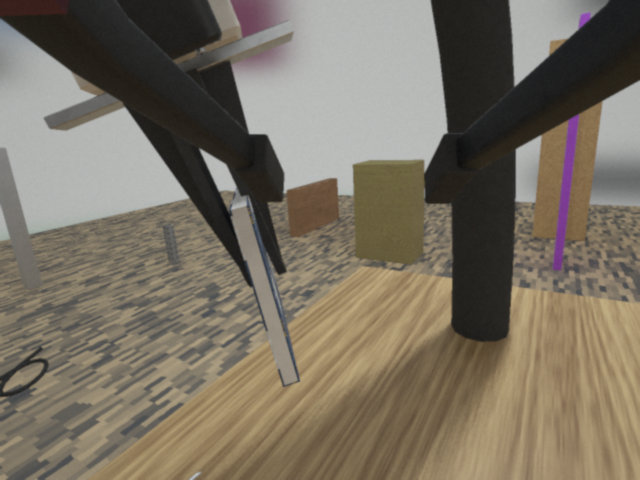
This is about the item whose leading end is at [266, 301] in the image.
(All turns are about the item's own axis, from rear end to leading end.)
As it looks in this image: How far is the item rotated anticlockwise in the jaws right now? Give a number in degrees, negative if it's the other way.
-8
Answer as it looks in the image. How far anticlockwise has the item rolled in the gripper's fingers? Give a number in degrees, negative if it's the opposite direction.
-8
